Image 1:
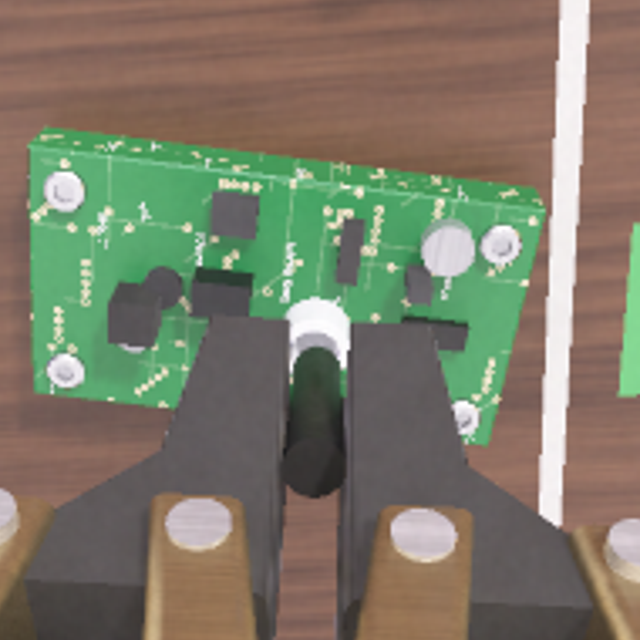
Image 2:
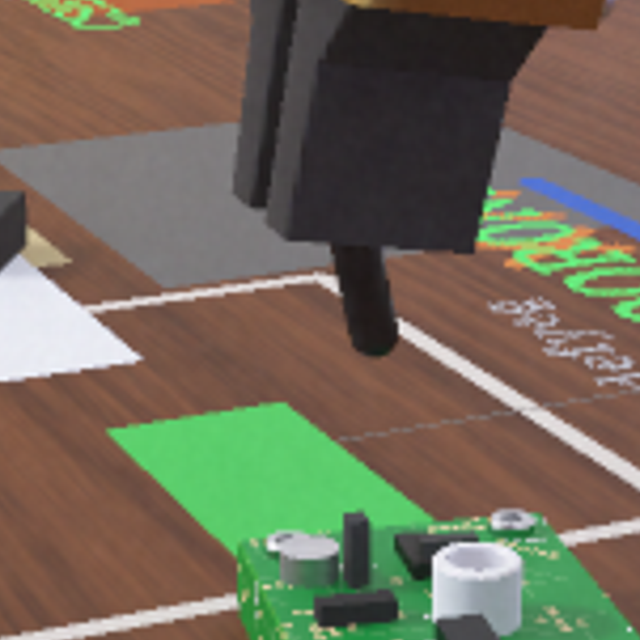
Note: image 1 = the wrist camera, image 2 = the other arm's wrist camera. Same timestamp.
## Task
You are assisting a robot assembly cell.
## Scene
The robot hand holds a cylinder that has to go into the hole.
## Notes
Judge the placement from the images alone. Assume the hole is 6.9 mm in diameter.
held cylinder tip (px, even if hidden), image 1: (317, 363)
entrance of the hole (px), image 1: (314, 353)
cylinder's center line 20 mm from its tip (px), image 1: (315, 421)
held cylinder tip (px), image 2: (378, 355)
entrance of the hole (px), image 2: (477, 558)
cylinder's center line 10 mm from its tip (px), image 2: (361, 272)
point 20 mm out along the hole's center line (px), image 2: (479, 394)
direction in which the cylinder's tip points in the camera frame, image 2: [0.22, 0.91, 0.36]
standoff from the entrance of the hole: 25.7 mm
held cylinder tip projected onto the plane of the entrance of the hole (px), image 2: (379, 569)
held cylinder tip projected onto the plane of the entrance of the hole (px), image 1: (321, 278)
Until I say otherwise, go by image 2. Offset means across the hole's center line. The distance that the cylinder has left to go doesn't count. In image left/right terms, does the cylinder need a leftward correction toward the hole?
No
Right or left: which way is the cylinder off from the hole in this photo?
It's off to the left.
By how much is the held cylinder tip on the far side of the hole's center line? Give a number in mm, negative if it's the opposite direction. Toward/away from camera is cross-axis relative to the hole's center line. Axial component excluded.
-3.5
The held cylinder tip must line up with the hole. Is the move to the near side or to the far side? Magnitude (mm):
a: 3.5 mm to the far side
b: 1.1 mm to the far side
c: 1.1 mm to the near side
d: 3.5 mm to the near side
a
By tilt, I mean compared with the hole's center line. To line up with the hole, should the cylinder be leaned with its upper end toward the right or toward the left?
Its upper end should be leaned toward the right.
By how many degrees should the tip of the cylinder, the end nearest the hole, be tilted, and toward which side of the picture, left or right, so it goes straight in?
10.7° to the left
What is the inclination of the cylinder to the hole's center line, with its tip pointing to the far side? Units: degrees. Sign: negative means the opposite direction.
3.4
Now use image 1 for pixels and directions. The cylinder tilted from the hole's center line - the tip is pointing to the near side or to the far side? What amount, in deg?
11.2° to the far side
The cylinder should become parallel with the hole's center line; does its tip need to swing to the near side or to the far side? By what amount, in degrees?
11.2° to the near side
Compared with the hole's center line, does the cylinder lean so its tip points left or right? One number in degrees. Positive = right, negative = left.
-0.3
